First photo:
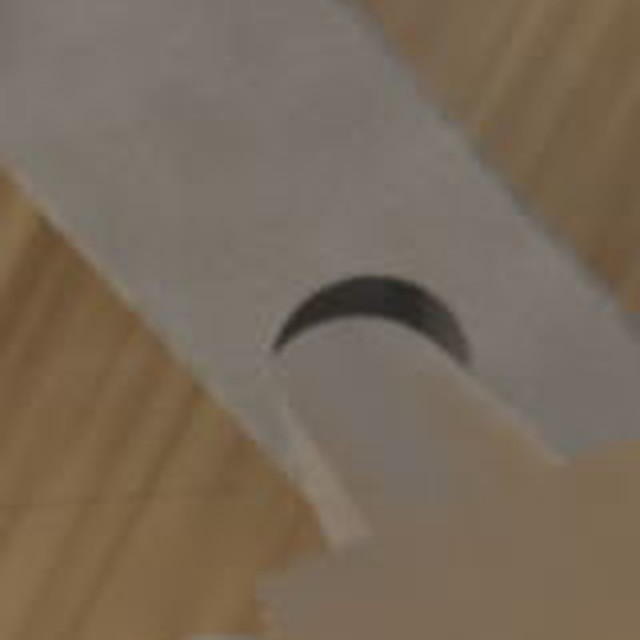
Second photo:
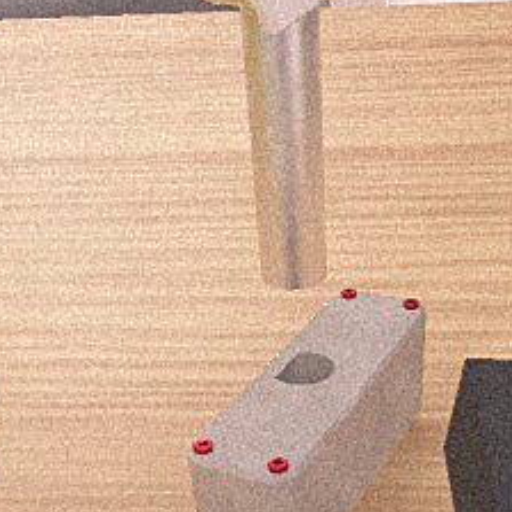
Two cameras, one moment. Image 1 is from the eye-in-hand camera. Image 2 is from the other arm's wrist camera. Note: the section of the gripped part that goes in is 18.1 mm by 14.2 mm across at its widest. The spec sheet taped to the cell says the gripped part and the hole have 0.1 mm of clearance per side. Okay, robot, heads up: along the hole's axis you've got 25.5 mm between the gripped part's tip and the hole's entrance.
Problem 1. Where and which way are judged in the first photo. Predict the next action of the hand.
Twist the gripped part 21 degrees counterclockwise, as seen from its back end. Shift the gripped part 0.005 m right and 0.001 m down in the image. Then slide it straight in.
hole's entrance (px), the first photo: [370, 376]
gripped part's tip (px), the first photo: [357, 430]
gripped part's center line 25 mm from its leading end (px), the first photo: [418, 511]
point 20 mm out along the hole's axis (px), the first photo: [413, 424]
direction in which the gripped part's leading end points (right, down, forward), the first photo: [-0.01, -0.19, 0.98]
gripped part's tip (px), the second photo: [294, 275]
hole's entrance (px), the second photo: [303, 368]
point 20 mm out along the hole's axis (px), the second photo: [299, 302]
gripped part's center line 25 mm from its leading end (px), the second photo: [288, 180]
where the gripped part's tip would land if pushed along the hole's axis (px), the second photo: [298, 359]
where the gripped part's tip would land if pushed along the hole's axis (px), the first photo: [309, 368]
